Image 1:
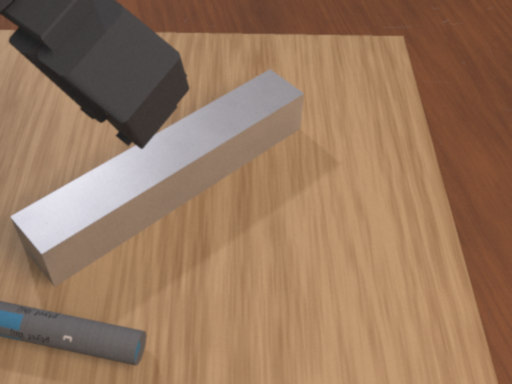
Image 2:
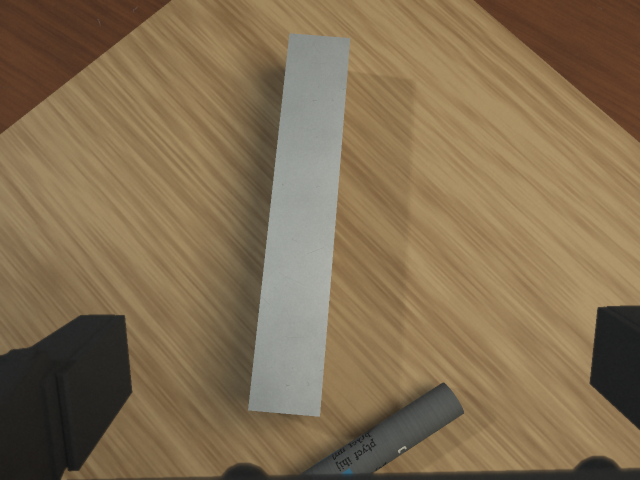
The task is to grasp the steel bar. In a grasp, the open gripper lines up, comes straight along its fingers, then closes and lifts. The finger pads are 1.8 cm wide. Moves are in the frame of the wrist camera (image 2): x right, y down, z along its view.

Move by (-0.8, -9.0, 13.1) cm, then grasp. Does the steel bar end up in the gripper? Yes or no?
No
